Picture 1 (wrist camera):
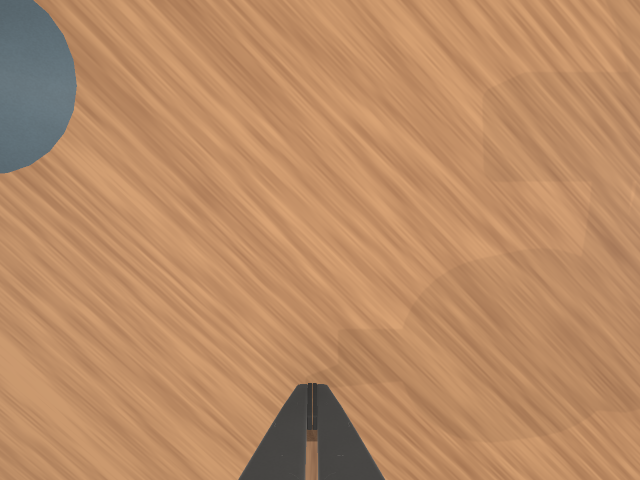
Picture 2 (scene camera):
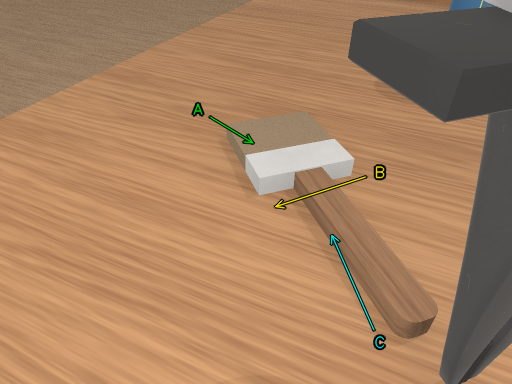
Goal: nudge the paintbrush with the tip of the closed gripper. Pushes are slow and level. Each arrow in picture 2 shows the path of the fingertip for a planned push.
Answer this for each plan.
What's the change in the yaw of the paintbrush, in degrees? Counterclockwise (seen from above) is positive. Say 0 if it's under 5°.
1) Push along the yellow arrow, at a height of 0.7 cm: -32
